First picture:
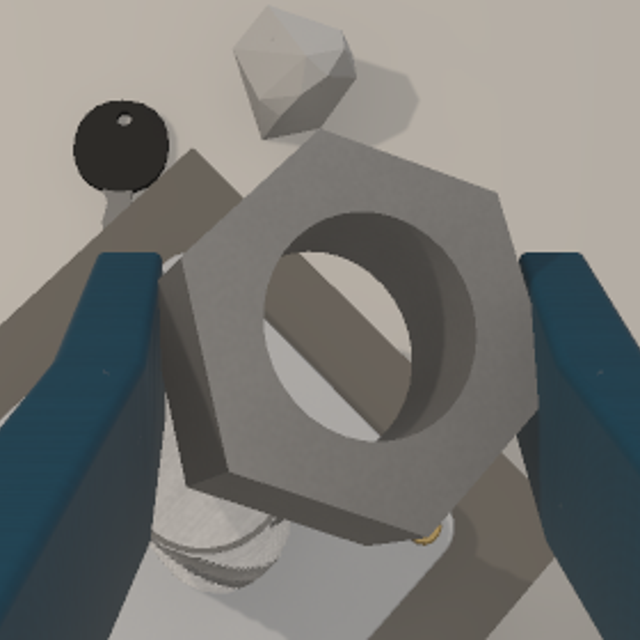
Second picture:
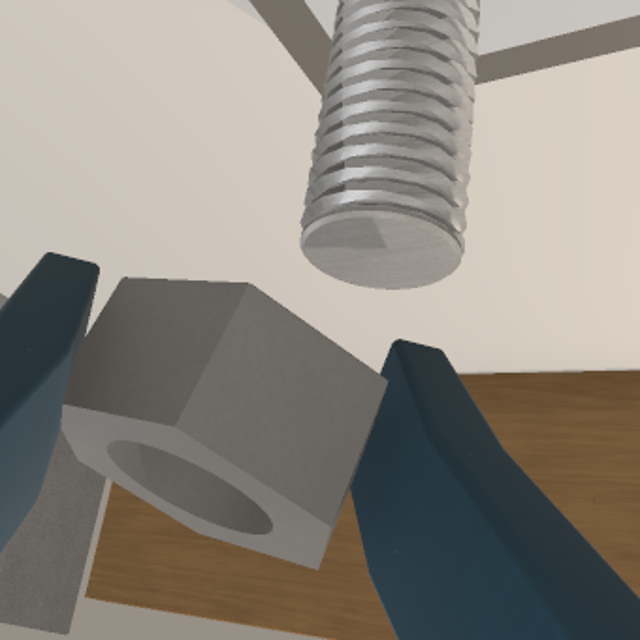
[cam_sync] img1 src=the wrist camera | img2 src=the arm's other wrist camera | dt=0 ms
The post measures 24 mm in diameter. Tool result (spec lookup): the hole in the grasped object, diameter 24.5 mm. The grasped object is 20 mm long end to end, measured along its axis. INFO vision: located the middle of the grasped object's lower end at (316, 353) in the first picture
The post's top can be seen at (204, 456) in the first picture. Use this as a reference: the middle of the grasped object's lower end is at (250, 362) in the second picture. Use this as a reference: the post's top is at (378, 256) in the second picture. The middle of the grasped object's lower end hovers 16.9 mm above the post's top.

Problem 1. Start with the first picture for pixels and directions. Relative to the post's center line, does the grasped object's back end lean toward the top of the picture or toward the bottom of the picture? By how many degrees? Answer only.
down, 3°
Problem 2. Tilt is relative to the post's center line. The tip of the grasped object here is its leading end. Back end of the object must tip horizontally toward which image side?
Left
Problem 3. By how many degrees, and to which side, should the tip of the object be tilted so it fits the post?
15° to the right
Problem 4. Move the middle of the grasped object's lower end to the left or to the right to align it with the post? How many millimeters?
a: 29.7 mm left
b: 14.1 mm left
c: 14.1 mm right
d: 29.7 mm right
b
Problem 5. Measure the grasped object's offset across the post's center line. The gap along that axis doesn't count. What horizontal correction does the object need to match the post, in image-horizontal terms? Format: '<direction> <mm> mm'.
left 14.1 mm
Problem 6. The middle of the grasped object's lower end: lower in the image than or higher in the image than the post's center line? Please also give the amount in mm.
higher, 9.4 mm
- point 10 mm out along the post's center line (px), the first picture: (201, 443)
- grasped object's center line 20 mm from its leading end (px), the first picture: (370, 323)
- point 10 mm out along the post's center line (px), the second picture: (371, 319)
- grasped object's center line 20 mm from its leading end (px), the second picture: (189, 486)
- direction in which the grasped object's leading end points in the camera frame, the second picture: [0.42, -0.78, 0.46]
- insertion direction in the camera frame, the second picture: [0.18, -0.89, 0.41]
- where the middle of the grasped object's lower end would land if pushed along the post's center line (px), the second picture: (269, 258)
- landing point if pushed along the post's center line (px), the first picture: (313, 380)
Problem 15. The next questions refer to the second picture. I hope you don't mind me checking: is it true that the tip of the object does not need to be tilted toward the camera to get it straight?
No
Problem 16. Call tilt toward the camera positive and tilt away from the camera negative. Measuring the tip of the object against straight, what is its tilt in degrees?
-6°
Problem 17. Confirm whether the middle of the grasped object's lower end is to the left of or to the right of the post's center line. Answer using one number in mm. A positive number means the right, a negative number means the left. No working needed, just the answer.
-15.9
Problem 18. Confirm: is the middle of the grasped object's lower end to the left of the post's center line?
yes
